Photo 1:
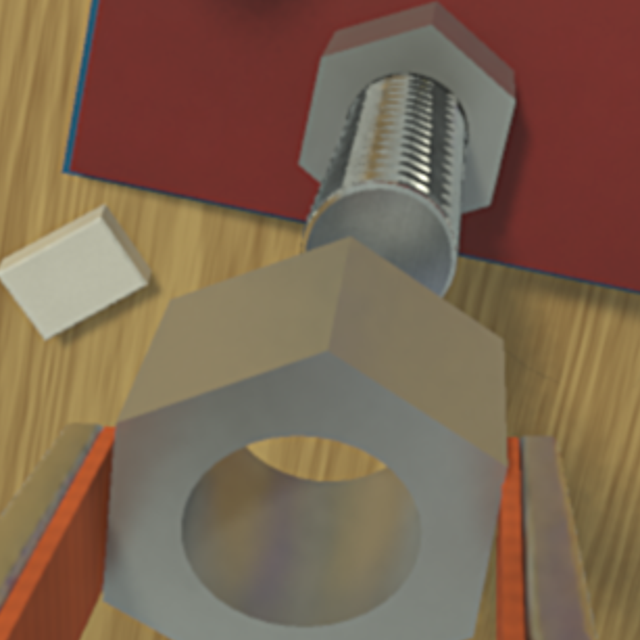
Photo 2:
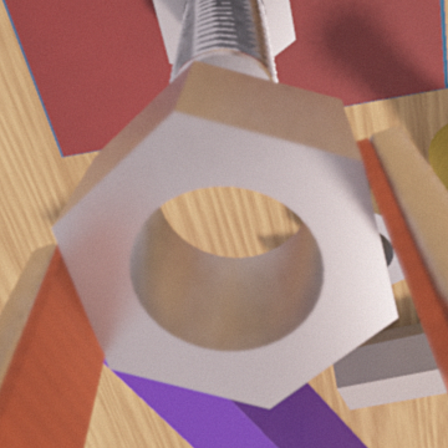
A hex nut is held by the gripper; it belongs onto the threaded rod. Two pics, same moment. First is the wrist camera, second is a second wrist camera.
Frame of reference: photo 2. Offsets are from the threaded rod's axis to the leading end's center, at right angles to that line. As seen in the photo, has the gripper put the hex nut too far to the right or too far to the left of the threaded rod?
It has put it too far to the right.
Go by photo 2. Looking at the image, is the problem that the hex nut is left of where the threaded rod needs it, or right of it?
It's right of it.
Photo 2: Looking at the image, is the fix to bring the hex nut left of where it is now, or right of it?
The fix is to bring it left.
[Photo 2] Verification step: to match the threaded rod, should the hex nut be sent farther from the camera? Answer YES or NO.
YES
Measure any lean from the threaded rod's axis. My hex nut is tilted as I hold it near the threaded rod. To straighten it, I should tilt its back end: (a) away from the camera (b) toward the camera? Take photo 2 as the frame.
a
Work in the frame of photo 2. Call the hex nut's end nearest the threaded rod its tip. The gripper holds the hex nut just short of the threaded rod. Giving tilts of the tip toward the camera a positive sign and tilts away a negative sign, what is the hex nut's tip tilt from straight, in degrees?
-6°
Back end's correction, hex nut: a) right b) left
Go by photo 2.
a
